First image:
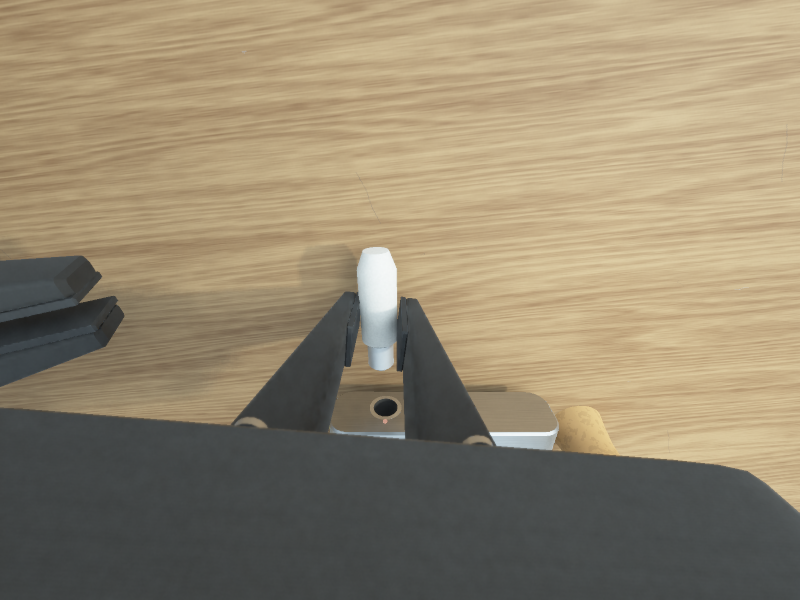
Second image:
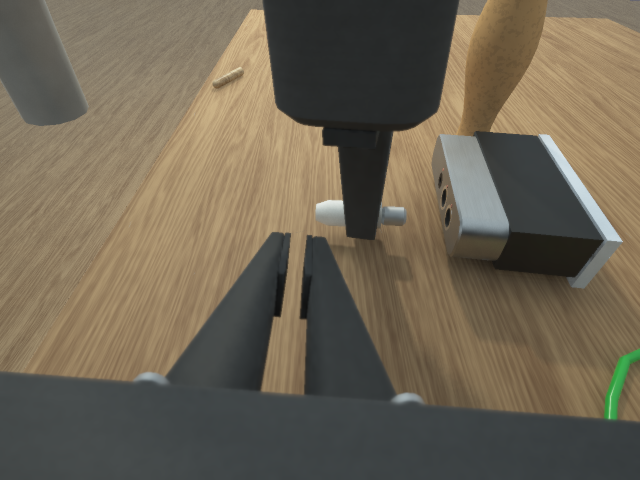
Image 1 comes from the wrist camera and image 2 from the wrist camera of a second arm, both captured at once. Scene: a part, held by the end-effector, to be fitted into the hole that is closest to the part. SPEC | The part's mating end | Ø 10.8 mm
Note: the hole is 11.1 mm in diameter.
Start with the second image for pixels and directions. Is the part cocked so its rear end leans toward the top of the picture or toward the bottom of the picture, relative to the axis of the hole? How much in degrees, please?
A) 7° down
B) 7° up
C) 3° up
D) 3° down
D
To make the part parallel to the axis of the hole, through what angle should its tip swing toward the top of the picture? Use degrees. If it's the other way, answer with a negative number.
-3
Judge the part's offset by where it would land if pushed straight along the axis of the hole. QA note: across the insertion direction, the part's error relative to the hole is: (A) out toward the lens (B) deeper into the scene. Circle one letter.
A
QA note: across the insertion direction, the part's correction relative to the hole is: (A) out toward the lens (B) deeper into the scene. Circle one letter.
B
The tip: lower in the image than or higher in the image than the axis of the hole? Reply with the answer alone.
lower
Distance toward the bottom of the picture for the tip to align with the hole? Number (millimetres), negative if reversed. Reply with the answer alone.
-1.8
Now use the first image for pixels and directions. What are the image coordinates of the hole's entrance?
[385, 407]
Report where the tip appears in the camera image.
[381, 365]
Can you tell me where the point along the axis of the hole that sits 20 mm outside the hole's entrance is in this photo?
[385, 373]
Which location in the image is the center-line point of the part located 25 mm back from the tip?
[378, 314]
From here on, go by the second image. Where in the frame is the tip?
[405, 216]
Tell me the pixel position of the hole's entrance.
[447, 217]
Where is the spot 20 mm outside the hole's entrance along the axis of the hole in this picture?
[412, 214]
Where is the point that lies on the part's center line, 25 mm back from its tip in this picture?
[361, 214]
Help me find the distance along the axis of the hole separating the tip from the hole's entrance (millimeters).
23.7
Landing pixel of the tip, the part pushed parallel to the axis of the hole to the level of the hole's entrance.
[447, 220]
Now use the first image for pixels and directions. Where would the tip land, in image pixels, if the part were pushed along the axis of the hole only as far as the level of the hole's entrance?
[382, 405]
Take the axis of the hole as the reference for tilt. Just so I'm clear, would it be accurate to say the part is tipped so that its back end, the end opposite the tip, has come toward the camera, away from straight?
No
